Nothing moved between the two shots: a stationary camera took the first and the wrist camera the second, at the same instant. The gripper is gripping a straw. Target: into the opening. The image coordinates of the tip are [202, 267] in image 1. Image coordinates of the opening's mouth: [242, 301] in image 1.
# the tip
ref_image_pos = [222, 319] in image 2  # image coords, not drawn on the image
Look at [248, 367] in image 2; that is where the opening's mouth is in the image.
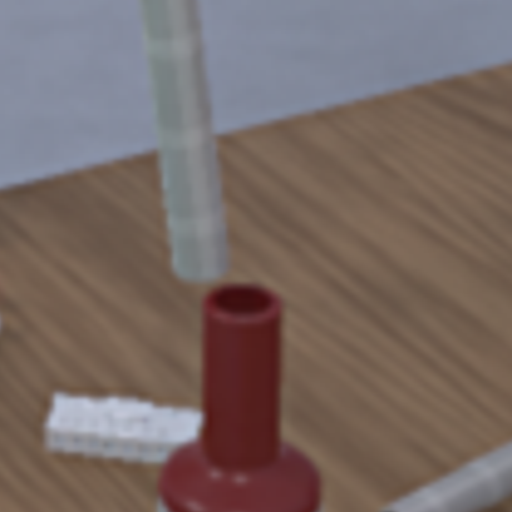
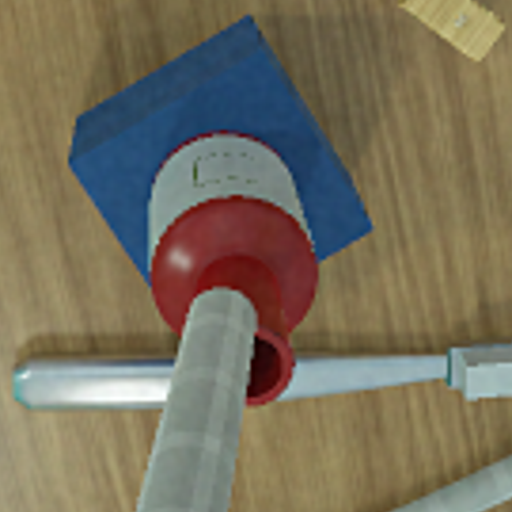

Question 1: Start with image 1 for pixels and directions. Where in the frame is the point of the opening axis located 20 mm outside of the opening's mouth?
[244, 202]

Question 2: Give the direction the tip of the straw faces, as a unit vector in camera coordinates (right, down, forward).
[0.16, 0.91, 0.38]

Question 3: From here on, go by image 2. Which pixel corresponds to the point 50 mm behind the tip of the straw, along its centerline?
[188, 483]

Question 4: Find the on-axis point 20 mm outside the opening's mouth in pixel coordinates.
[256, 426]

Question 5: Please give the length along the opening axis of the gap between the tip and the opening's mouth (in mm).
3 mm

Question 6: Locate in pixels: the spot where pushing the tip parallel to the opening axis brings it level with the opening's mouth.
[221, 312]

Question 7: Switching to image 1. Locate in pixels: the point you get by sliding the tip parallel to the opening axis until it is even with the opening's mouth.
[202, 279]

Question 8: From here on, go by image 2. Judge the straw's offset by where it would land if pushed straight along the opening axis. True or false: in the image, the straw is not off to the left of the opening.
False

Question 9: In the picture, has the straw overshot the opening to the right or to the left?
It has overshot to the left.

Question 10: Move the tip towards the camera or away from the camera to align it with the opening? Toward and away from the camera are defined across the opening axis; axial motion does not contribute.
away

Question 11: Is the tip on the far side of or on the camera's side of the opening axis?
camera's side

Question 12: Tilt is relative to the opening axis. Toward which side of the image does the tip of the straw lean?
Right

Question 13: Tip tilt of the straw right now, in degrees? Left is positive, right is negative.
-7°

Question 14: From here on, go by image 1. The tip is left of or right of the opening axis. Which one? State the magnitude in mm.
left, 7 mm

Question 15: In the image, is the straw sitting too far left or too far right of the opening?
Left
